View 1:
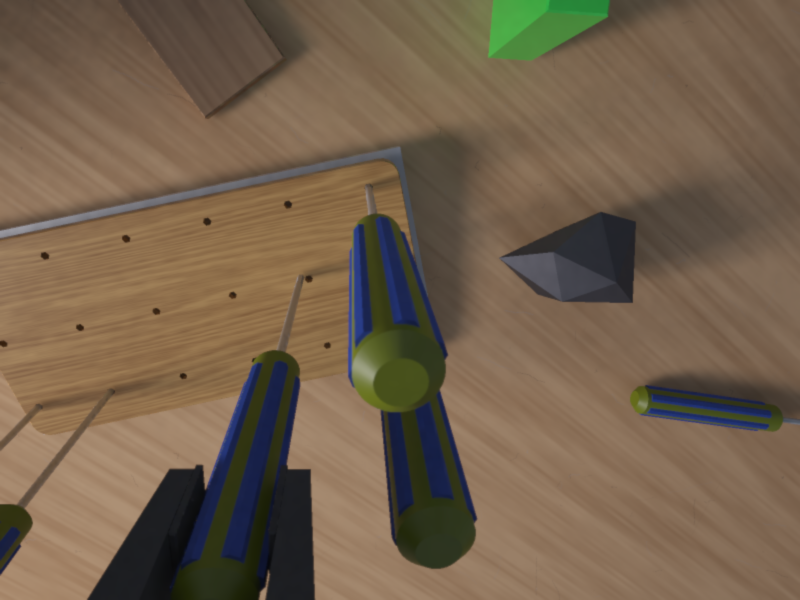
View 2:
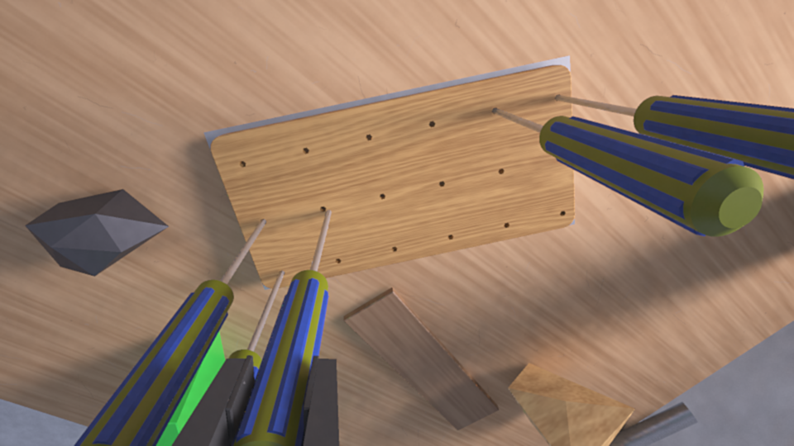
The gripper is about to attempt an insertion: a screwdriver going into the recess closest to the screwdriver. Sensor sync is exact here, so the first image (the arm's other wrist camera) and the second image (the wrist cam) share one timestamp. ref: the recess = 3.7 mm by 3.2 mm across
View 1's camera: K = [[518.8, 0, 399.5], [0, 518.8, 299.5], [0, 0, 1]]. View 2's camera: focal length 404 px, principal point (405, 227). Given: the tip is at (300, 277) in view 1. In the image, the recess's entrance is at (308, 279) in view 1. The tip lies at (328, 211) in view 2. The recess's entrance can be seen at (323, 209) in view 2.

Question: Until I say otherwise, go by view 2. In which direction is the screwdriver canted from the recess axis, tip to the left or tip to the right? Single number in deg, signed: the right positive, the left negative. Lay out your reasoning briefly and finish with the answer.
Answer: Tip at (328, 211)
50 mm back along its center line: (318, 250)
If it were straight, that would be at (318, 250)
The difference has a component of 0.0 px to the left
At about 2.27 px/mm, that's 0.0 / 2.27 = 0.0 mm
Its rear end leans asin(0.0 / 50) = 0° that way
Final answer: 0
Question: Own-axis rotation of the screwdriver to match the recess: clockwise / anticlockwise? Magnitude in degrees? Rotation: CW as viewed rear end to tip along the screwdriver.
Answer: Unclear from this view: somewhere between 6° clockwise and 31° anticlockwise. A closer look or another angle would help.
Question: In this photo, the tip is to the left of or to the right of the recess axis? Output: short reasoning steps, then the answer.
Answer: Tip at (328, 211), recess at (323, 209)
Gap along the axis ≈ 1.1 mm
Pushed straight in, it lands at (329, 211)
Its miss has a component of 6.4 px to the right
Scale that way ≈ 1.81 px/mm
Offset = 6.4 / 1.81 = 3.5 mm
Final answer: Right
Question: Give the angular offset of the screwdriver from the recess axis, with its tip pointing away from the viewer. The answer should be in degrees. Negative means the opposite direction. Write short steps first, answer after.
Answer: If it were straight, the screwdriver would be seen about 21° from end-on
It's seen about 21° from end-on
Its rear end leans 21 - 21 = 0°
Final answer: 0
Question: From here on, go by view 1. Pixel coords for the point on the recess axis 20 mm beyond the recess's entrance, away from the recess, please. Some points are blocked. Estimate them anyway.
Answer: (305, 296)
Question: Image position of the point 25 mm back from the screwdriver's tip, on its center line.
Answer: (295, 298)
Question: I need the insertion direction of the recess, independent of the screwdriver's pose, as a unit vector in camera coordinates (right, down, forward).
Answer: [-0.09, -0.38, 0.92]
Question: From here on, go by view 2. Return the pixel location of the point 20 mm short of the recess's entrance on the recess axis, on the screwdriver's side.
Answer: (319, 222)
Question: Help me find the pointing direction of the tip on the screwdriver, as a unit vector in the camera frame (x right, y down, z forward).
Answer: [-0.09, -0.38, 0.92]
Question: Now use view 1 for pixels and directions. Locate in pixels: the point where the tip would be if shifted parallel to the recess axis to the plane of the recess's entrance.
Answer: (301, 276)
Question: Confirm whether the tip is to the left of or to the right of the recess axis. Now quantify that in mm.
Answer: 3.5 mm left
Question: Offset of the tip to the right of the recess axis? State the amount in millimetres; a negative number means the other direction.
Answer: -3.5
